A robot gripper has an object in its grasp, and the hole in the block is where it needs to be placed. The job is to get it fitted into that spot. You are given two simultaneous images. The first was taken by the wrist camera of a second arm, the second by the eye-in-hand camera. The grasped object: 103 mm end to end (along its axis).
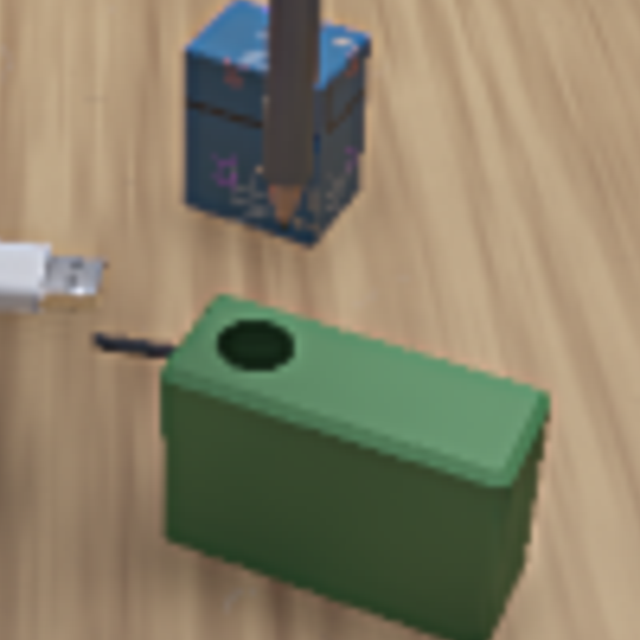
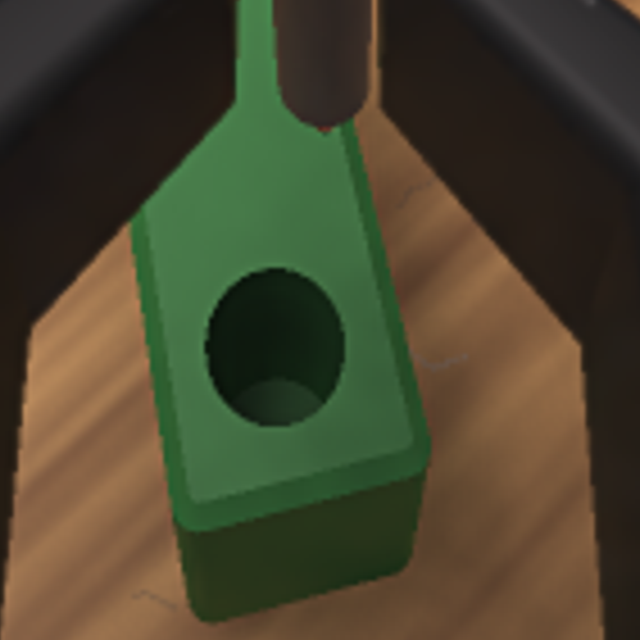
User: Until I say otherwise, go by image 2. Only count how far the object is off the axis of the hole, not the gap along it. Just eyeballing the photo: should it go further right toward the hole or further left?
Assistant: It should go further left.
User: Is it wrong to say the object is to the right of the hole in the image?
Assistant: No
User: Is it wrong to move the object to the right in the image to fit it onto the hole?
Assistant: Yes
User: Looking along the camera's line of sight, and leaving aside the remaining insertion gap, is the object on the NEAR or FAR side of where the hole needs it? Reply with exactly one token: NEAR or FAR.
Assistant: FAR
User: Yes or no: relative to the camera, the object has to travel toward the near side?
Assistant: Yes
